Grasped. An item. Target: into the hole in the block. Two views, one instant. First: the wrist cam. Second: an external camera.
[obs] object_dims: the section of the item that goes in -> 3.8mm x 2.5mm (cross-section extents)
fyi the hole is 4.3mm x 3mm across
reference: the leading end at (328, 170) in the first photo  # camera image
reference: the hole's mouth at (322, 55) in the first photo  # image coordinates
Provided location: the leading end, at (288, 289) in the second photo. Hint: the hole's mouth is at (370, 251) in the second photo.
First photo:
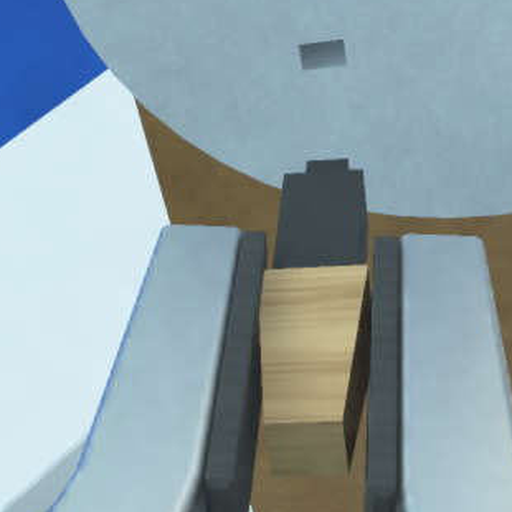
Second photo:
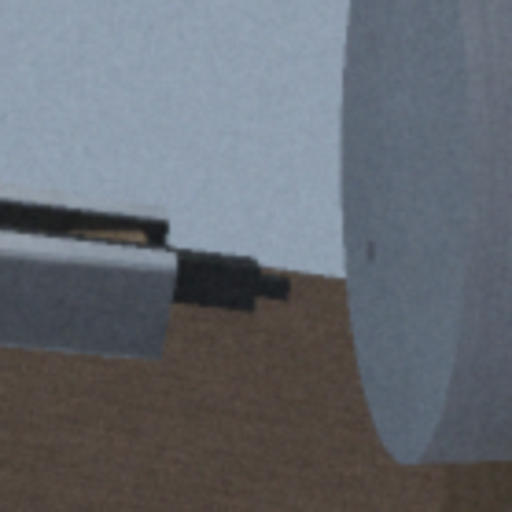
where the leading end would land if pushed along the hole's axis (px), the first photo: (327, 96)
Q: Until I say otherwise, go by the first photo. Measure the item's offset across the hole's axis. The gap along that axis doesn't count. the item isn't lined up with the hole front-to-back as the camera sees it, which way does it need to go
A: forward, toward the camera
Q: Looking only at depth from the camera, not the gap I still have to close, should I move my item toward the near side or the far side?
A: Toward the near side.
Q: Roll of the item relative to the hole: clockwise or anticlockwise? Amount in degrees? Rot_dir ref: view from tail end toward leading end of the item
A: clockwise, 2°
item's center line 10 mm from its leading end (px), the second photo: (215, 280)
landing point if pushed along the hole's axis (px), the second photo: (368, 287)
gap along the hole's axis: 11 mm
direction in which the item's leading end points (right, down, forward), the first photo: [0.08, -0.61, 0.79]
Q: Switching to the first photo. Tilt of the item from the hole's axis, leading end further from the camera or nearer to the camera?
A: further
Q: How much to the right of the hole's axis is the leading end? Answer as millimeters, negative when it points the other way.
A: 0
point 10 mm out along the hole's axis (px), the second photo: (297, 252)
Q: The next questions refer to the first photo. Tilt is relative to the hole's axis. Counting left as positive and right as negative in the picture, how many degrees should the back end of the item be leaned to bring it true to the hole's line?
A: -3°
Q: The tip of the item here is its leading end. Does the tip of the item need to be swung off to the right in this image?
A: No.
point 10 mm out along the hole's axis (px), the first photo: (324, 121)
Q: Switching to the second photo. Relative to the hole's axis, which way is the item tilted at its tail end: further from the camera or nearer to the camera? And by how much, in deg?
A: further, 1°
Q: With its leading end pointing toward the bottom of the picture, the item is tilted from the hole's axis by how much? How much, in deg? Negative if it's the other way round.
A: +8
